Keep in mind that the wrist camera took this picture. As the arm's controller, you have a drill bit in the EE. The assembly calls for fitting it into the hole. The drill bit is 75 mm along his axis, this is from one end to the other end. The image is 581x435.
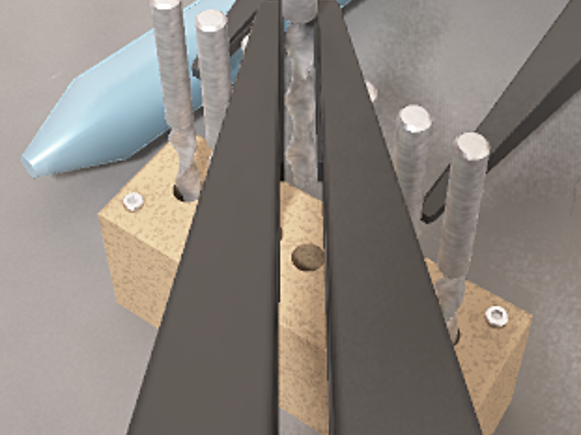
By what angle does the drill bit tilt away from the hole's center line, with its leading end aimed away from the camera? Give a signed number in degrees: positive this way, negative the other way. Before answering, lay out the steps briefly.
Leading end at (300, 178)
30 mm back along its center line: (299, 64)
If it were straight, that would be at (299, 66)
The difference has a component of 2.4 px further from the camera
At about 4.27 px/mm, that's 2.4 / 4.27 = 0.6 mm
Its rear end leans asin(0.6 / 30) = 1° that way, so its leading end points nearer to the camera
Answer: -1

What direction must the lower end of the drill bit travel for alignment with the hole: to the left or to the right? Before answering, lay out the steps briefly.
Leading end at (300, 178), hole at (308, 257)
Gap along the axis ≈ 26.9 mm
Pushed straight in, it lands at (301, 261)
Its miss has a component of 7.1 px to the left
Scale that way ≈ 4.91 px/mm
Offset = 7.1 / 4.91 = 1.4 mm
Answer: right

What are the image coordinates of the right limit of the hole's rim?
(324, 257)

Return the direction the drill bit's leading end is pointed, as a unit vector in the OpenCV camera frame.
[0.01, 0.74, 0.67]

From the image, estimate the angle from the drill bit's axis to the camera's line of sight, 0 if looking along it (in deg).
39°

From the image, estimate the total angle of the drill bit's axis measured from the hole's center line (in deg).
1°
